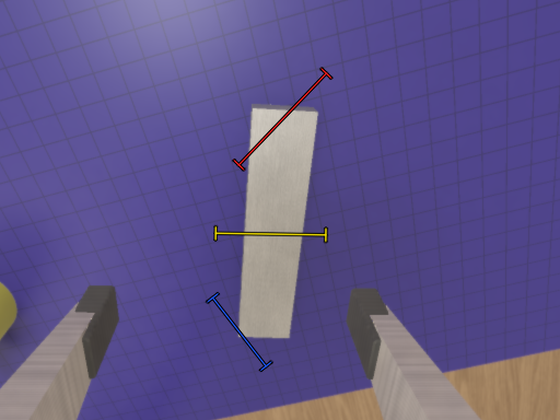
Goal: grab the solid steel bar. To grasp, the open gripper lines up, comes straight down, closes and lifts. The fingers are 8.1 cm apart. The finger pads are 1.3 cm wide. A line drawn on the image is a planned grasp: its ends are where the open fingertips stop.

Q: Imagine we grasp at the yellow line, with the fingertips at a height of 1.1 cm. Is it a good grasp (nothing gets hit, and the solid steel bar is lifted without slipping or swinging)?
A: Yes.
